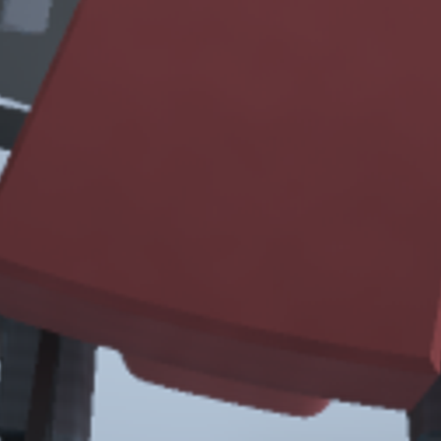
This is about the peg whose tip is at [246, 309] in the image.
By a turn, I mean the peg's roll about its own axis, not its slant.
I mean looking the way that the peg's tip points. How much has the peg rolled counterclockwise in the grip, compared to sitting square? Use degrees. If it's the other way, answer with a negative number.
-14.5
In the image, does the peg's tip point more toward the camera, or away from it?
Away
